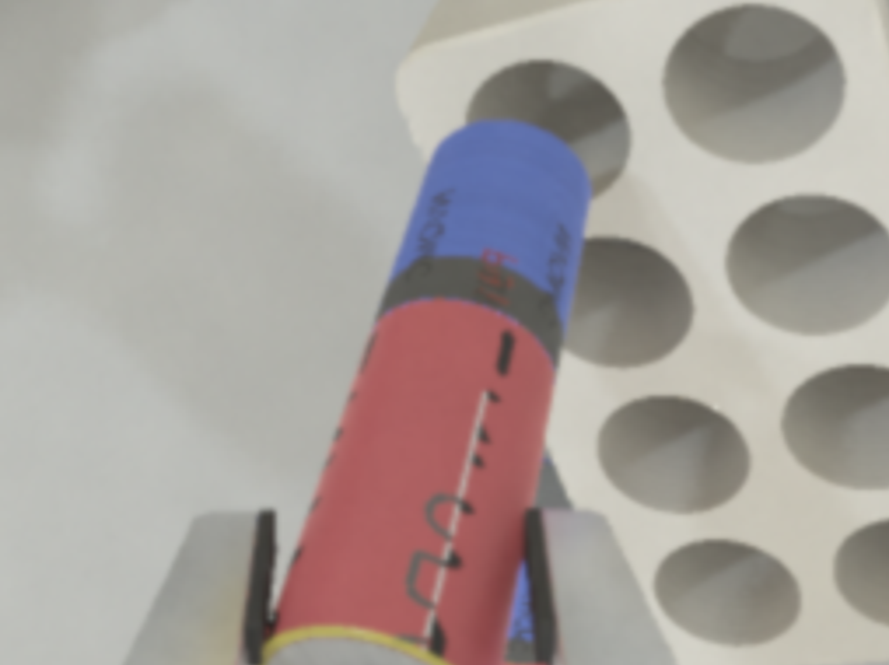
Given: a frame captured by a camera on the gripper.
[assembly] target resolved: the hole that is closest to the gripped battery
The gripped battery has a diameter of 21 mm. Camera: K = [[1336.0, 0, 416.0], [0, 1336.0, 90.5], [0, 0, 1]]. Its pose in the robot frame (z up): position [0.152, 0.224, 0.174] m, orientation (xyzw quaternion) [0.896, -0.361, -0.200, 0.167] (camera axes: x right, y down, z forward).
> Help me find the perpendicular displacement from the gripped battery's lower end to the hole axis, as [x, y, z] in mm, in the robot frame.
[2.6, -1.6, 0.0]

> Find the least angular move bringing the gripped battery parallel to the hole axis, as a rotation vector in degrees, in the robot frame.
[-7, 7, 0]

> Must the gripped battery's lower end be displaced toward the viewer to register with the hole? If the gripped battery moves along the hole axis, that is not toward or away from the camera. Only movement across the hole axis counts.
Yes

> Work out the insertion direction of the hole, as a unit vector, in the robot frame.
[0.00, 0.00, -1.00]

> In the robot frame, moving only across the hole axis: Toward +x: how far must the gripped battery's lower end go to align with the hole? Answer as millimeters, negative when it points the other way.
3

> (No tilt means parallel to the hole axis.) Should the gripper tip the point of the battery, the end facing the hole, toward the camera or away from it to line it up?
Away from it

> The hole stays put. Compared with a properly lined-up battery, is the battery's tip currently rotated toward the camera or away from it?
The tip is rotated 9° toward the camera.

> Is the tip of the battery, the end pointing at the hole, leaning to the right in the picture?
No

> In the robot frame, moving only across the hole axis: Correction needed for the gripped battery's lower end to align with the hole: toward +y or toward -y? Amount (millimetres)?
-y, 2 mm

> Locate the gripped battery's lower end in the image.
(508, 183)

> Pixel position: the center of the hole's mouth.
(546, 135)

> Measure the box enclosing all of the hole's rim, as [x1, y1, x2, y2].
[464, 60, 631, 207]

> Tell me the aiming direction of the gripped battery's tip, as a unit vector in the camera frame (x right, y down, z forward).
[0.22, -0.58, 0.78]

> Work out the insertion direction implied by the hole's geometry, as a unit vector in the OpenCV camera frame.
[0.24, -0.44, 0.86]

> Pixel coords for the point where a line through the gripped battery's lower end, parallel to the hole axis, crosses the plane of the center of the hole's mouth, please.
(524, 138)
